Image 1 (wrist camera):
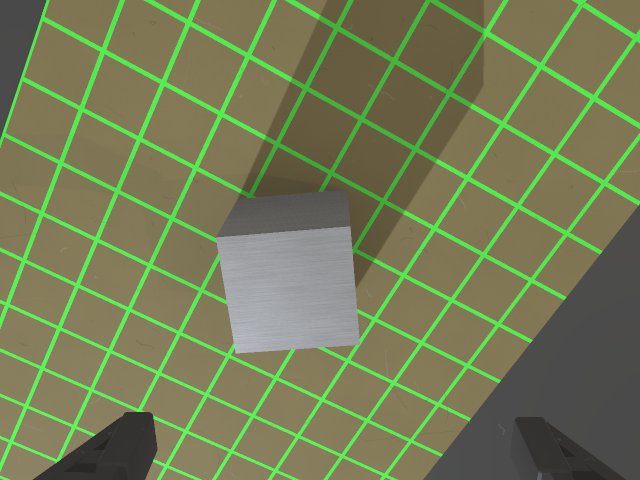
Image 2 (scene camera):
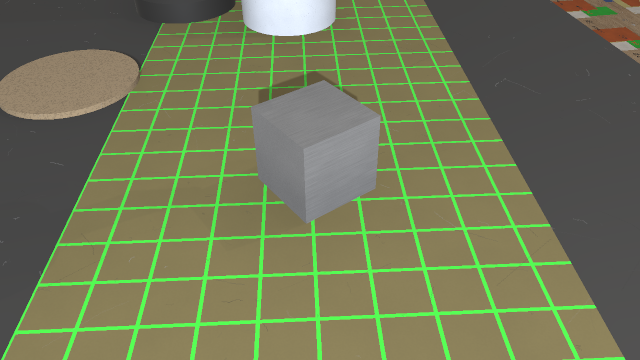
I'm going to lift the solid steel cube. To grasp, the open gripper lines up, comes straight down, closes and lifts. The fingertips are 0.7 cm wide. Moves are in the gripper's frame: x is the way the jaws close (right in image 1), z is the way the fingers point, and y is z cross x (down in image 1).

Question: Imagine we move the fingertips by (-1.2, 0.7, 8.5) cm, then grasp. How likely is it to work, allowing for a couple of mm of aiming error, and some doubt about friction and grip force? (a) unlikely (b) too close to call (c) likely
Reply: c

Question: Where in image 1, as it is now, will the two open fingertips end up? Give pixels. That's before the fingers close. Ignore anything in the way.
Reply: (195, 283) and (400, 285)

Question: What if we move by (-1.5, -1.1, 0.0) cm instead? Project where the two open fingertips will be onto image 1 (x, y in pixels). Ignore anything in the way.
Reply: (77, 386) and (442, 391)

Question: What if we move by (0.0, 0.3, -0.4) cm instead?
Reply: (150, 458) and (516, 463)

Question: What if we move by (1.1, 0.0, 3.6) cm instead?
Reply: (239, 339) and (513, 341)
